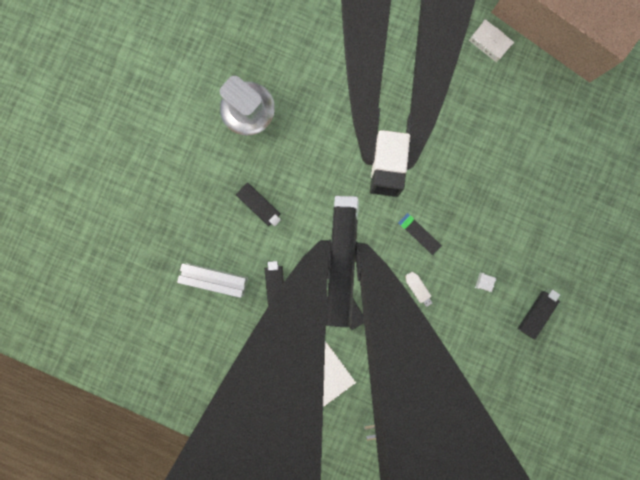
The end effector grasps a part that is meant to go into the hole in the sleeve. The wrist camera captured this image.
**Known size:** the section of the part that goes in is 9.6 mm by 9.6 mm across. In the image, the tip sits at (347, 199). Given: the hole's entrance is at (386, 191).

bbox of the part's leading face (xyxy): [335, 196, 358, 201]
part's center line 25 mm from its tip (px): (343, 255)
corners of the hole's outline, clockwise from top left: (376, 186), (400, 189), (395, 196), (372, 193)
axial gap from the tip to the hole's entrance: 0.27 cm
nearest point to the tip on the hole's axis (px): (385, 197)
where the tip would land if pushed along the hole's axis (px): (348, 193)
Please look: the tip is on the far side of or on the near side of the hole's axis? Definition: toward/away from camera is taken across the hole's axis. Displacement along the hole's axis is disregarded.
far side
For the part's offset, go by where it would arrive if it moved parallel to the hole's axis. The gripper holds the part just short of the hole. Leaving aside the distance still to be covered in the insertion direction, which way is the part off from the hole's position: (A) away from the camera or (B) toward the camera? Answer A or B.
A
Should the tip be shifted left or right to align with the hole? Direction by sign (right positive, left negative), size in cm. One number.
1.62
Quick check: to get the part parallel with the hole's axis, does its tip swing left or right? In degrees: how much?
3 degrees right
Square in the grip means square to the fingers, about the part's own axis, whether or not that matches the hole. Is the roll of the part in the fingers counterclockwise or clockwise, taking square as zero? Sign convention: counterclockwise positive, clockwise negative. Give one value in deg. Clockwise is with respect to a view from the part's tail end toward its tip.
10
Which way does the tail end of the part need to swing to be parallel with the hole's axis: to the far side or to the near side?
near side
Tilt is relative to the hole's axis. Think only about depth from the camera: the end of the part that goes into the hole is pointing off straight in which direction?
Toward the camera
